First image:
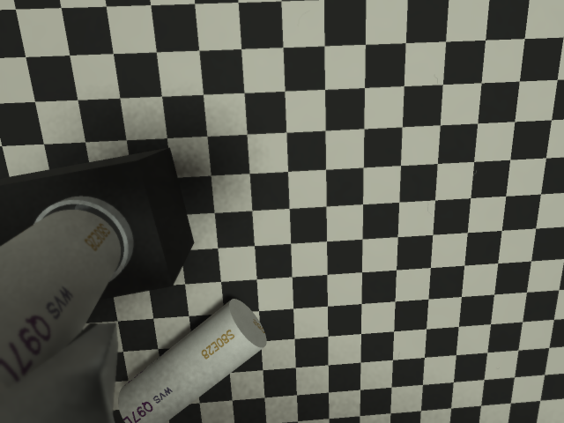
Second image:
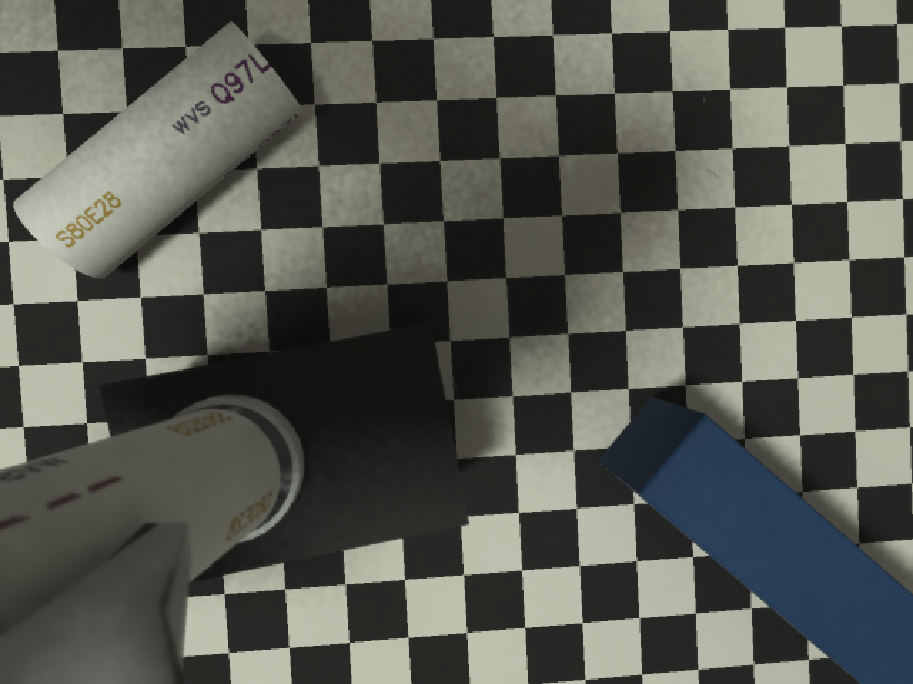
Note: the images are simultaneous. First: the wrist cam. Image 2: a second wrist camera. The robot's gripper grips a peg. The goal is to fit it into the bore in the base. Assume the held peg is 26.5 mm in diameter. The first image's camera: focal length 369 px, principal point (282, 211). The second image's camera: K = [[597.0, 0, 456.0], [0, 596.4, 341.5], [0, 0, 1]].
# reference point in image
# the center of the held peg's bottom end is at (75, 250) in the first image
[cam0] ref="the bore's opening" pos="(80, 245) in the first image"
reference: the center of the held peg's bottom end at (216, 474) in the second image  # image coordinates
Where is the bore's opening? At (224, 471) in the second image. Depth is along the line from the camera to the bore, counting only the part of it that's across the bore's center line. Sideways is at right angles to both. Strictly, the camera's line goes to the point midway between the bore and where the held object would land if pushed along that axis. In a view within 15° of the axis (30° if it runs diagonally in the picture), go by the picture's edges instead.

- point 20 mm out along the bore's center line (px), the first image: (45, 271)
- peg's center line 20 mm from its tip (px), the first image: (51, 276)
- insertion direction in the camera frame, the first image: [-0.06, -0.26, 0.96]
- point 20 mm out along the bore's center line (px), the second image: (185, 499)
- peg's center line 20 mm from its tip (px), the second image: (156, 506)
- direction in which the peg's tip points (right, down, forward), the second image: [0.09, -0.04, 1.00]
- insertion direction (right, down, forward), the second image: [-0.06, -0.03, 1.00]
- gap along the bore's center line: 3.9 mm
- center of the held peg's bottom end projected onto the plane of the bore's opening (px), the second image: (222, 470)
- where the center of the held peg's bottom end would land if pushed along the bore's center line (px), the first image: (81, 246)
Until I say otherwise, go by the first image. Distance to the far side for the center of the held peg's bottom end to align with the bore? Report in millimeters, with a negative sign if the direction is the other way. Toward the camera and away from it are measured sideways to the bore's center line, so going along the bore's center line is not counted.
+0.2
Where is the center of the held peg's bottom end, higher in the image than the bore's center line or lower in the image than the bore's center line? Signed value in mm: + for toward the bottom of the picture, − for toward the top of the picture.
+0.4
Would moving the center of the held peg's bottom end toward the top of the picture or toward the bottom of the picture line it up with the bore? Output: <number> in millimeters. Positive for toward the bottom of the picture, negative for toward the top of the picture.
-0.4
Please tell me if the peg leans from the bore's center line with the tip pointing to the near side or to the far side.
far side
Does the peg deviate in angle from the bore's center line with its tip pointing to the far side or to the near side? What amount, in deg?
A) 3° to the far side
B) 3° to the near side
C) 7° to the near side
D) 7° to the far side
D
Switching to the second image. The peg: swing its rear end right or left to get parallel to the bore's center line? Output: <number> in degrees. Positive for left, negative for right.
-8
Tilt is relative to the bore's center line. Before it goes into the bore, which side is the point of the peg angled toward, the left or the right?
It's angled toward the right.
